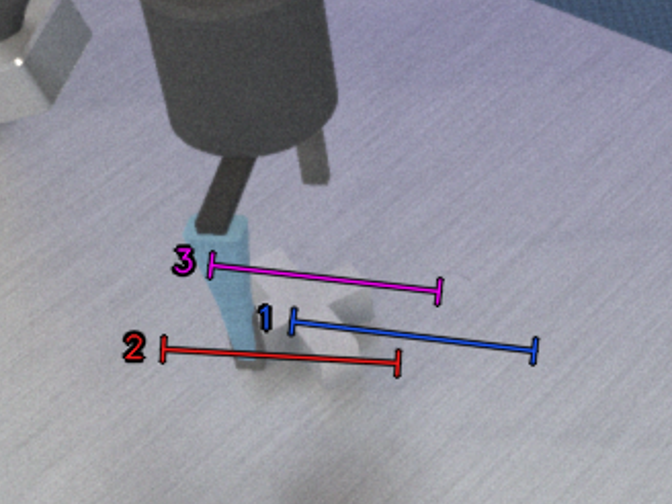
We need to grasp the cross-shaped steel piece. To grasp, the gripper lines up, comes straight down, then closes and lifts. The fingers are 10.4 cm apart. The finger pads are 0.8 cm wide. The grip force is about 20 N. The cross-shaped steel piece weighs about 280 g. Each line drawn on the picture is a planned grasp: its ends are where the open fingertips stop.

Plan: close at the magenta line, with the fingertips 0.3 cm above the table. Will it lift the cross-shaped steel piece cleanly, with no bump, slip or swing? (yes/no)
no
